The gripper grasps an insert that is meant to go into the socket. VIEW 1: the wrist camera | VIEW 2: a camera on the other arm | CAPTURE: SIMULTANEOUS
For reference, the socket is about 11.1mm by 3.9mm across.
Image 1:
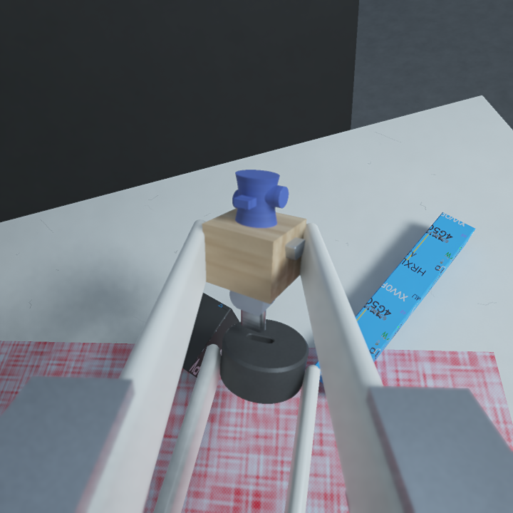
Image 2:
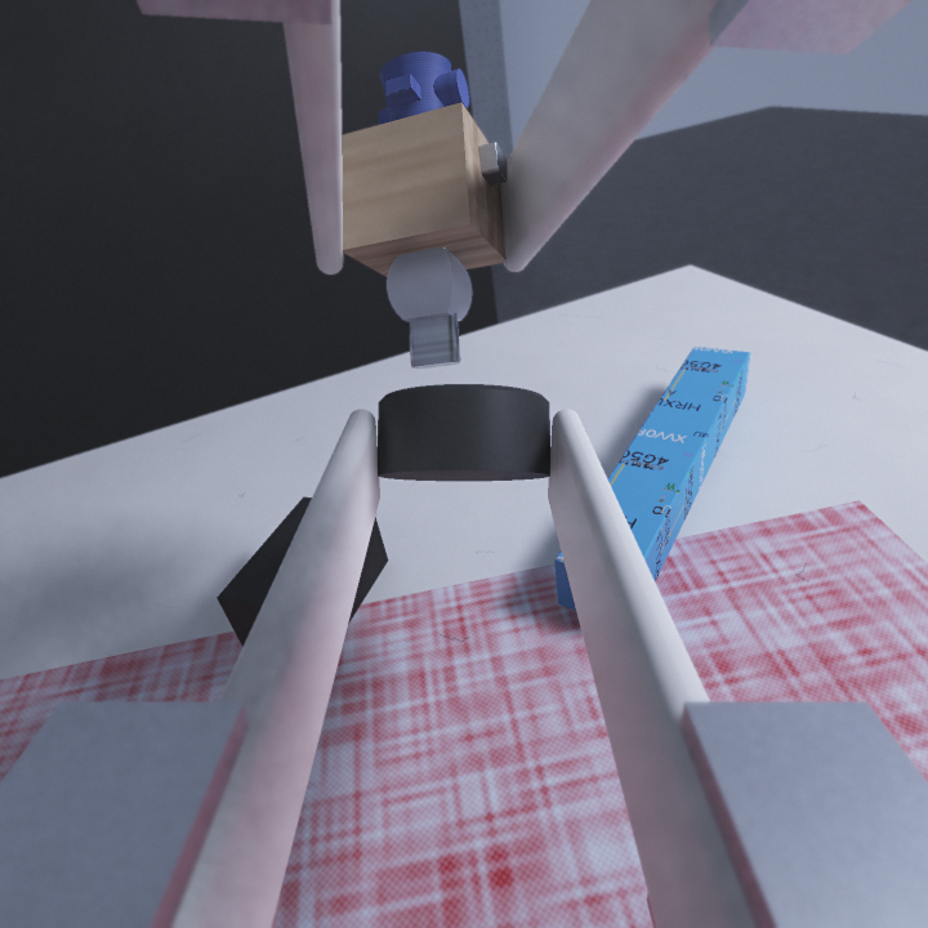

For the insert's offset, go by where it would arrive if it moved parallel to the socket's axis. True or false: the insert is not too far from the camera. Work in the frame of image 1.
True

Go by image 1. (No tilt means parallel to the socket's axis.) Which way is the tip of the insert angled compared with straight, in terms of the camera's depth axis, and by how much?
Away from the camera, 4°

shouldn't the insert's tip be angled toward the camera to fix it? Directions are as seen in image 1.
yes

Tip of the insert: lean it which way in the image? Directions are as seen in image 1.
Left

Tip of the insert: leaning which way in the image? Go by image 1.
Right

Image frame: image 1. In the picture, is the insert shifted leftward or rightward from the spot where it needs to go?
It's shifted leftward.

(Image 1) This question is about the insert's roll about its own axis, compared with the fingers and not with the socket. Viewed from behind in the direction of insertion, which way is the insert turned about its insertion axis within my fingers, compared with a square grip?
Clockwise

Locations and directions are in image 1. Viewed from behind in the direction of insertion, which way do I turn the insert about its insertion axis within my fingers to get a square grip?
Anticlockwise

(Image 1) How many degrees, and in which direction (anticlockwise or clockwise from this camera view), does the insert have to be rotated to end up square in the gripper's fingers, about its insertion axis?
30°, anticlockwise

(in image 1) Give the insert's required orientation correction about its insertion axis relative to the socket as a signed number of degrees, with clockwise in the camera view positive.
-20°

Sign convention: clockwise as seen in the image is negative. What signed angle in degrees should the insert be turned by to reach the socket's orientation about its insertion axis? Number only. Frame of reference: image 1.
20

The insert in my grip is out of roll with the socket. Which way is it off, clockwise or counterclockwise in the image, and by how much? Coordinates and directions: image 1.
Clockwise, by 20°.
